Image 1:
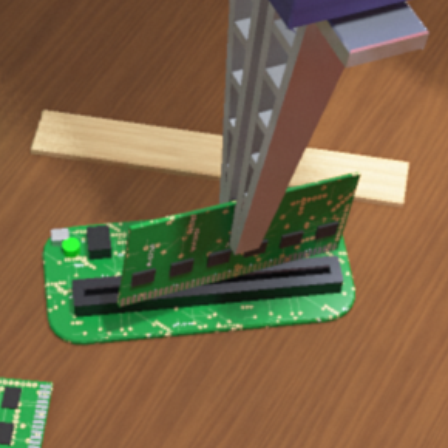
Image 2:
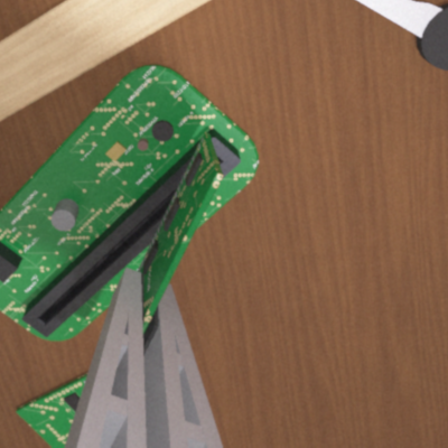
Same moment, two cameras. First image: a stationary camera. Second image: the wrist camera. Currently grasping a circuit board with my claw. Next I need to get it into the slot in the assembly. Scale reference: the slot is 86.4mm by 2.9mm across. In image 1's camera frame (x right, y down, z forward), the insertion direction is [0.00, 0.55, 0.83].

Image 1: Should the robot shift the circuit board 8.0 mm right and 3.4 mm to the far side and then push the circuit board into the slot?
No. That move goes the wrong way. Tilt the circuit board's tail end 7° left and 6° to the near side, pivoting on its leading end. Roll it 18° clockwise, as seen from its tail end. Shift the circuit board 8.0 mm left and 3.4 mm to the far side. Then push it straight in.

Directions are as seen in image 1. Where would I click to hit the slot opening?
[207, 280]

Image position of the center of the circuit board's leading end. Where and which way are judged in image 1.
[230, 275]

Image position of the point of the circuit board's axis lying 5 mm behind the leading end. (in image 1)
[233, 266]

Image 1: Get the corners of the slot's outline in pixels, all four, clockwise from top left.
[86, 288], [325, 266], [327, 272], [87, 294]

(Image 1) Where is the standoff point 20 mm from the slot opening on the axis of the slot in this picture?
[208, 245]

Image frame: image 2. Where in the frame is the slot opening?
[122, 246]

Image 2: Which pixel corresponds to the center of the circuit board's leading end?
[147, 256]

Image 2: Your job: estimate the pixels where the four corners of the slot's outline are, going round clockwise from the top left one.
[39, 318], [212, 157], [219, 163], [46, 322]

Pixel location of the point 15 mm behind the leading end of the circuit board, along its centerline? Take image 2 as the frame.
[145, 282]

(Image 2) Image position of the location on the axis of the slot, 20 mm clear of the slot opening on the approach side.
[114, 288]

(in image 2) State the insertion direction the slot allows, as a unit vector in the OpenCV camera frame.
[0.07, -0.35, 0.93]

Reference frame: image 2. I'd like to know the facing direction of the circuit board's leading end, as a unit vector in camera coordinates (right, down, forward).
[0.04, -0.20, 0.98]

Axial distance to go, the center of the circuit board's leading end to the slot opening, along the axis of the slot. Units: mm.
7.8 mm

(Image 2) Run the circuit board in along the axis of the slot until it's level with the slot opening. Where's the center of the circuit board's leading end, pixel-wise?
[148, 241]

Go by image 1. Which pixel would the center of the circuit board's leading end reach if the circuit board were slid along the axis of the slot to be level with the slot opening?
[230, 289]
